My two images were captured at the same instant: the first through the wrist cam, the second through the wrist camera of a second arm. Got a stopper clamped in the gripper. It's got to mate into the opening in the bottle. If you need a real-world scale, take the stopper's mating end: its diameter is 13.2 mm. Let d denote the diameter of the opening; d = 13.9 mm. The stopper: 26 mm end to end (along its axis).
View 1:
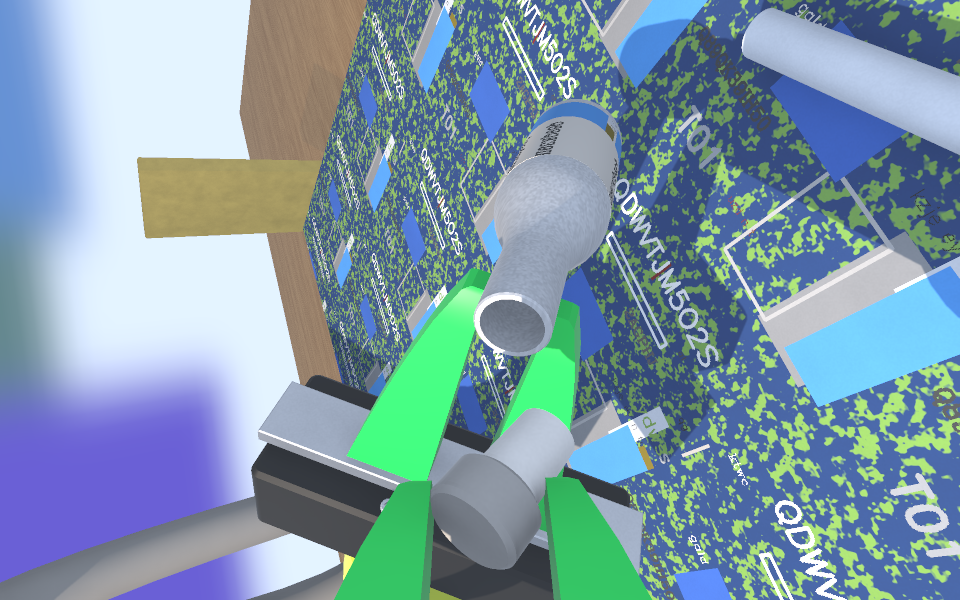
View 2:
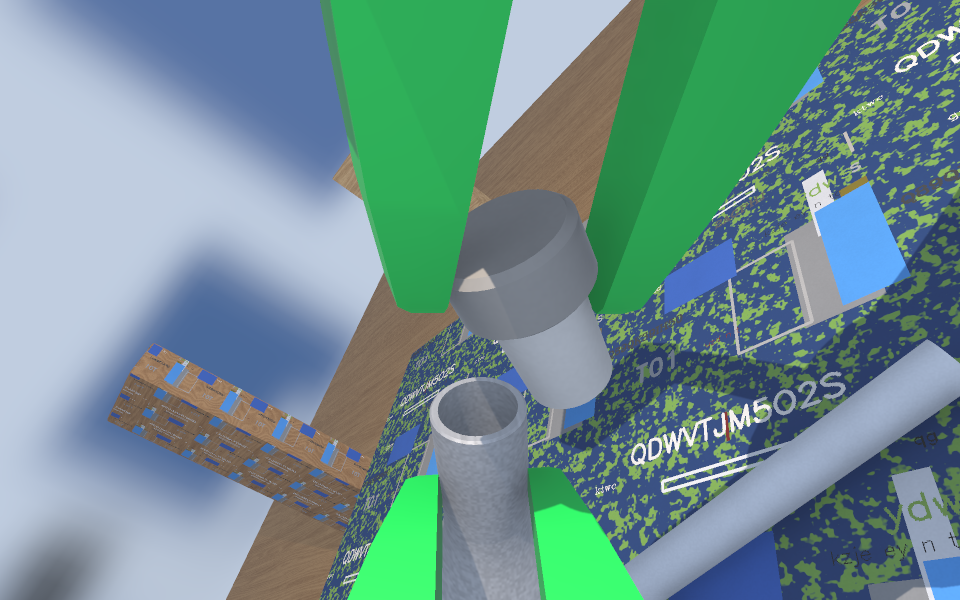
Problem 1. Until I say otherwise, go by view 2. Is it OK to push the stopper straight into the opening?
Not yet. Tilt the stopper's rear end 20 degrees right and 7 degrees away from the camera, pivoting on its tip. Shift the stopper 14.6 mm left and 9.6 mm away from the camera. Then push it straight in.

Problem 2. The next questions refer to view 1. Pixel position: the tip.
[546, 433]

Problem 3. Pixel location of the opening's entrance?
[511, 326]

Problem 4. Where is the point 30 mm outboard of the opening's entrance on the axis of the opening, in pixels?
[473, 435]

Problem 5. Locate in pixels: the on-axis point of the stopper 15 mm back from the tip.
[504, 485]

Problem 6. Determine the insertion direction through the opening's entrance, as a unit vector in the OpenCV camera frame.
[0.26, -0.57, 0.78]

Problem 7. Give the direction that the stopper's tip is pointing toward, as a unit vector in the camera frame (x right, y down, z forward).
[0.59, -0.48, 0.65]

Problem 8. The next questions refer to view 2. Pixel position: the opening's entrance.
[477, 406]

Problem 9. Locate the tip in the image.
[569, 373]

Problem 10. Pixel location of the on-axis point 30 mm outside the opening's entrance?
[464, 251]

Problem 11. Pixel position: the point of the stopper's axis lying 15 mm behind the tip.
[532, 298]

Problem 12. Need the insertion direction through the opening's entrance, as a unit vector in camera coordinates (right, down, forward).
[0.06, 0.85, 0.52]

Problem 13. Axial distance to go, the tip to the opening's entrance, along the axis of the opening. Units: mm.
14.6 mm

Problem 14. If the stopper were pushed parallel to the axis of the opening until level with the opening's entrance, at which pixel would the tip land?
[567, 446]

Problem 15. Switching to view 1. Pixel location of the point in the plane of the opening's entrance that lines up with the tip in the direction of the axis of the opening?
[557, 383]

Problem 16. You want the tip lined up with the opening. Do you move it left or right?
left
